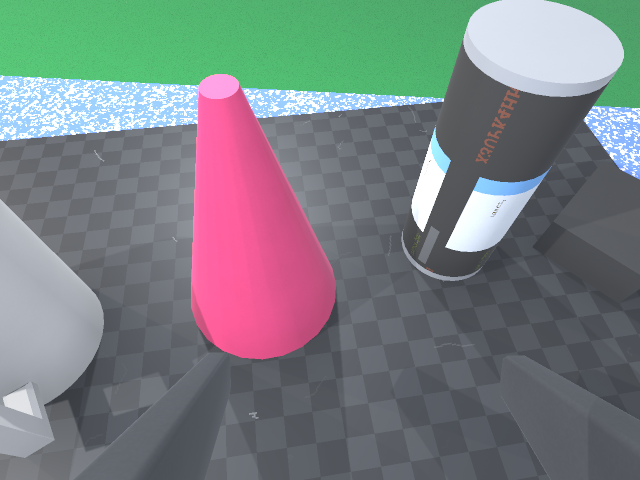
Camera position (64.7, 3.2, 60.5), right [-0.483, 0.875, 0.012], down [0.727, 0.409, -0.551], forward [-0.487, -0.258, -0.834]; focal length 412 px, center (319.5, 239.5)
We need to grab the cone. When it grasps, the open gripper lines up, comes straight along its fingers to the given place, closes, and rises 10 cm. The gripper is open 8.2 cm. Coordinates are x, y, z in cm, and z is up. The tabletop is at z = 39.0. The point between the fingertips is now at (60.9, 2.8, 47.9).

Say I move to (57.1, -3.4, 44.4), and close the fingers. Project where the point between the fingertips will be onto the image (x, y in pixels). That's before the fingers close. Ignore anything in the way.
(270, 254)

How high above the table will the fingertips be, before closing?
5.4 cm

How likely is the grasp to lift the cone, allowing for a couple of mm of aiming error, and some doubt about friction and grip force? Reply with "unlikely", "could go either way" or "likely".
could go either way

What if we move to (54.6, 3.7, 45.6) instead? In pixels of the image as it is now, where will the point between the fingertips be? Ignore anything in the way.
(443, 266)

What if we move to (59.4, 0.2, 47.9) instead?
(312, 297)

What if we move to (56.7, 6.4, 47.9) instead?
(520, 315)

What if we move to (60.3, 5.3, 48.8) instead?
(457, 391)
